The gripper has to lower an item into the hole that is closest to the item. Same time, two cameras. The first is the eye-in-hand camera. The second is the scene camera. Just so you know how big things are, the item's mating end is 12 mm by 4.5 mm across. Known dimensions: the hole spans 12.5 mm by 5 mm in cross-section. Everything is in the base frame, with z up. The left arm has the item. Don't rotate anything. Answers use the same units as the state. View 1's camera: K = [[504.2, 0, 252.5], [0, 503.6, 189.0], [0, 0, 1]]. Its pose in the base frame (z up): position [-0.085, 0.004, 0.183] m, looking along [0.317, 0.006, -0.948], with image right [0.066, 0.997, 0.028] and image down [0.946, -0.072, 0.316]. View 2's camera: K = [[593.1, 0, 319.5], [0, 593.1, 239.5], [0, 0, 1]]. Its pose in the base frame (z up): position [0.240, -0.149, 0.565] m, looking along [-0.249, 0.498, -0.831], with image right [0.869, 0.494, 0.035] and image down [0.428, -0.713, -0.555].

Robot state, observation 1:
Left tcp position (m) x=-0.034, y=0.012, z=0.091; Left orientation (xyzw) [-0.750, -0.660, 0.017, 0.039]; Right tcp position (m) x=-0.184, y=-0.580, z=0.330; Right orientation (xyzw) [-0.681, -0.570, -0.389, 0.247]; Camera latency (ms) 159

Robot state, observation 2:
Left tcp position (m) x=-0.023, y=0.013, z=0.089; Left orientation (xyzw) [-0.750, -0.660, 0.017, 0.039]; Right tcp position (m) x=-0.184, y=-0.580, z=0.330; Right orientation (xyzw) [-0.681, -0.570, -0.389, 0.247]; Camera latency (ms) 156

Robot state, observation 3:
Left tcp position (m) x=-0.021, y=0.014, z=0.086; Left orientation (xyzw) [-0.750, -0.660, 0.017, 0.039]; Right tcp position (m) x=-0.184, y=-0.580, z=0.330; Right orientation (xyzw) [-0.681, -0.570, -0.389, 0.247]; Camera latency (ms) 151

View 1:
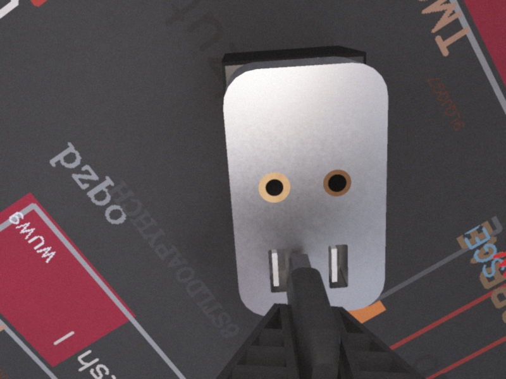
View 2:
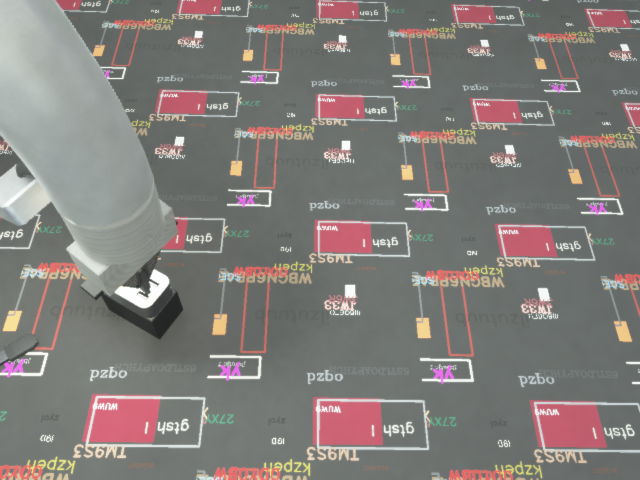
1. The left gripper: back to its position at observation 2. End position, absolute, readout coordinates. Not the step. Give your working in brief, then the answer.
Now at x=-0.021, y=0.014, z=0.086
Move by x=-0.002, y=-0.001, z=0.003
x: -0.021 - 0.002 = -0.023
y: 0.014 - 0.001 = 0.013
z: 0.086 + 0.003 = 0.089
Answer: x=-0.023, y=0.013, z=0.089
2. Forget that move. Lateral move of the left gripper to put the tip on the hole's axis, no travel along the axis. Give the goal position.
x=-0.021, y=0.010, z=0.086
